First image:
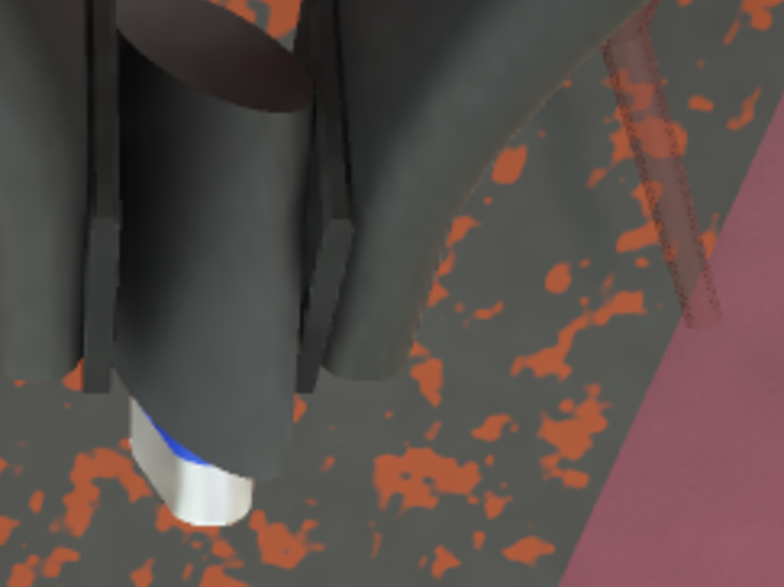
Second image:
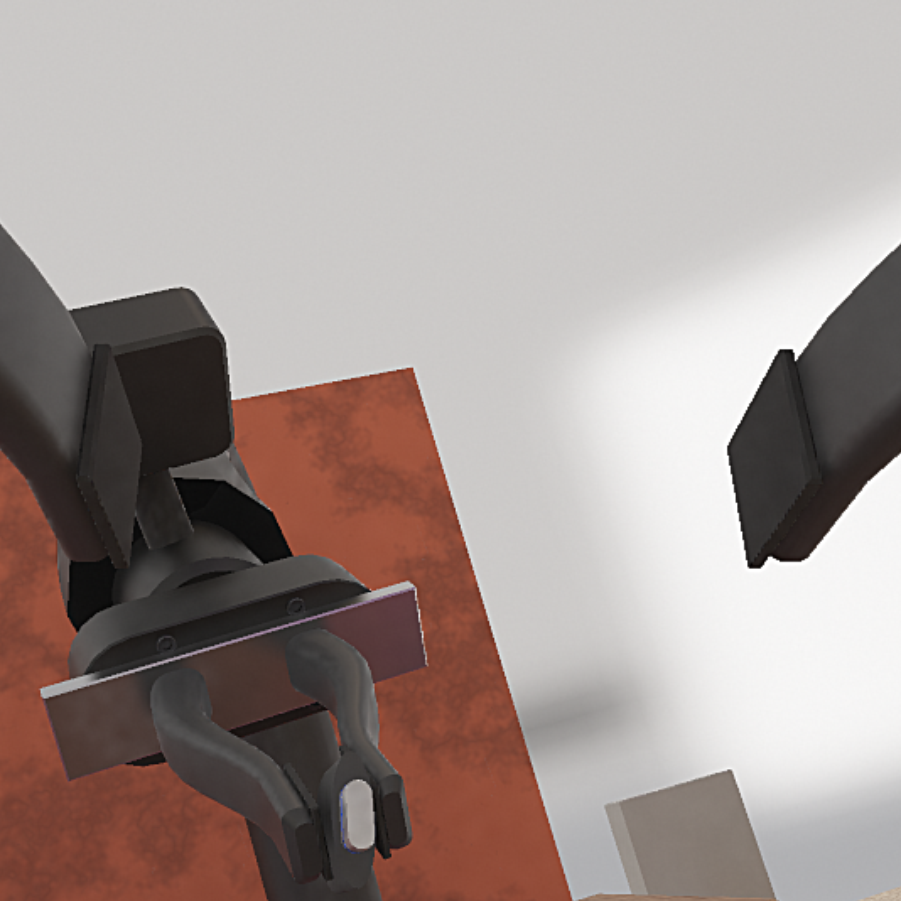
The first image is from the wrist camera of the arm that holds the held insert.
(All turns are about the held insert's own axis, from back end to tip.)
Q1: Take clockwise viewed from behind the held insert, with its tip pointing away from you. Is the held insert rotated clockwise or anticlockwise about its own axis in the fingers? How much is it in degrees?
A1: 16.2° anticlockwise
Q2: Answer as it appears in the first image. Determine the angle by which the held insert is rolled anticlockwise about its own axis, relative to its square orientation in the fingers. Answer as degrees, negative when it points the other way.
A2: +16.2
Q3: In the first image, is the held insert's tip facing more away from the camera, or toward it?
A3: Away
